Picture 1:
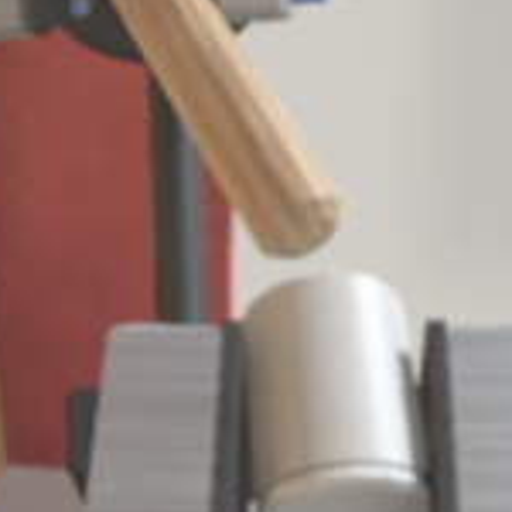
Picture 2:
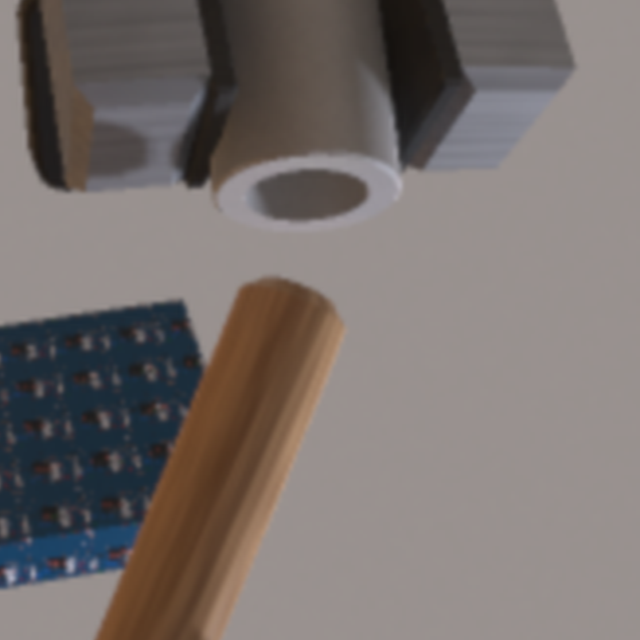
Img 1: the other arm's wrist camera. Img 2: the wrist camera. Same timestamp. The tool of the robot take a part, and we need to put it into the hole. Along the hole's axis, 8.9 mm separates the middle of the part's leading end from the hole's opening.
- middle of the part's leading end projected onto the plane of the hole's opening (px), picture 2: (292, 211)
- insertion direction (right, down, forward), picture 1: [0.10, 0.78, -0.62]
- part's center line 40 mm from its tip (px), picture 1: (167, 11)
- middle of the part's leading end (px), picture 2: (298, 293)
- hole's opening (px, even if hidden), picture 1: (322, 319)
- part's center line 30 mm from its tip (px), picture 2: (184, 575)
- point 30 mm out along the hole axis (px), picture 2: (328, 495)
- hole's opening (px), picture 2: (307, 196)
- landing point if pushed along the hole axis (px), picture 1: (315, 300)
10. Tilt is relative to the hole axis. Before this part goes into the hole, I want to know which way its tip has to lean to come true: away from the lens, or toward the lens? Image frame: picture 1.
Toward the lens
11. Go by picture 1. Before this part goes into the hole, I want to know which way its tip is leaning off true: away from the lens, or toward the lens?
Away from the lens
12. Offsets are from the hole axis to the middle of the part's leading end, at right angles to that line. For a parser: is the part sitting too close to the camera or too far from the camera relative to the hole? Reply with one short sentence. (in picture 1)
It is too close to the camera.
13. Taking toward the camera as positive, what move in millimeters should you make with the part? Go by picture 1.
-3.8 mm
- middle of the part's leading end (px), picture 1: (308, 239)
